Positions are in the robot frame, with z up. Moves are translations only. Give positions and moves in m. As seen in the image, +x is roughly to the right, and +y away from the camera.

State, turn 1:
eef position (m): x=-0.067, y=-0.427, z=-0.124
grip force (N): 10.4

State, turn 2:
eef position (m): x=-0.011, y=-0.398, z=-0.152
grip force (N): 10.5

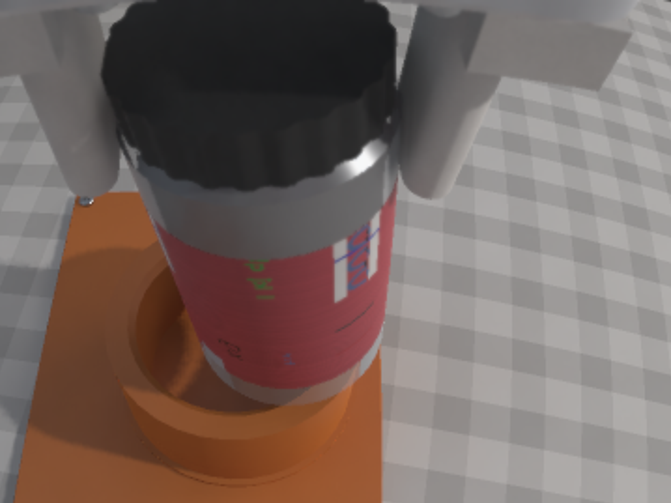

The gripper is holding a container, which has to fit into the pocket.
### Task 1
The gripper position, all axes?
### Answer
x=-0.011, y=-0.398, z=-0.152
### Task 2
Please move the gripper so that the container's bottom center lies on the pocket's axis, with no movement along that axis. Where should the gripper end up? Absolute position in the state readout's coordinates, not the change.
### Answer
x=-0.027, y=-0.392, z=-0.152
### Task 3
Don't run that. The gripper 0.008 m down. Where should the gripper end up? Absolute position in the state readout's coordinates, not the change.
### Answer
x=-0.011, y=-0.398, z=-0.160
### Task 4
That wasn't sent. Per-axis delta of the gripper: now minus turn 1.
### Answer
x=0.056, y=0.029, z=-0.028
